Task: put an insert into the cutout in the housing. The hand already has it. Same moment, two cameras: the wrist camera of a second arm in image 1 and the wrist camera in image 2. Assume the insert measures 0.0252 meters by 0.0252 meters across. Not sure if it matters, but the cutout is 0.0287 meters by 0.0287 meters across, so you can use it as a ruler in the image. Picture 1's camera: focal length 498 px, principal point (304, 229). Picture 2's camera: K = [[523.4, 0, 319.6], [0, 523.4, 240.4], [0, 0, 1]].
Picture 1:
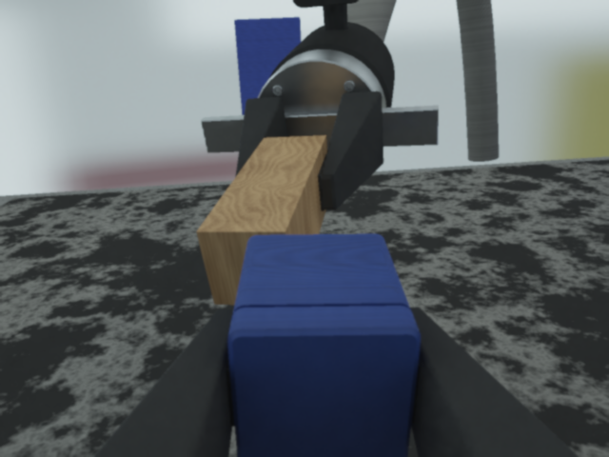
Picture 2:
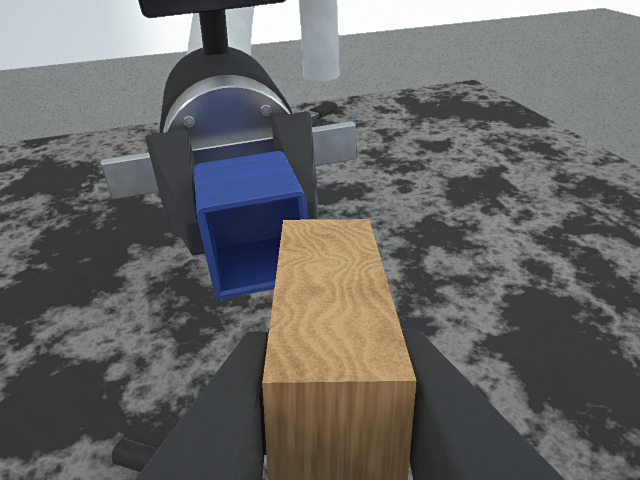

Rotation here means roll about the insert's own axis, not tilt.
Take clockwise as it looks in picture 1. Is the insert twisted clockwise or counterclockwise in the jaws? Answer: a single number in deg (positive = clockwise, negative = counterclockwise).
0
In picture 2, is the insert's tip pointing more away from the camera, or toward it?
Away
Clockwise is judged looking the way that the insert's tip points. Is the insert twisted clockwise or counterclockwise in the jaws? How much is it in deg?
0°
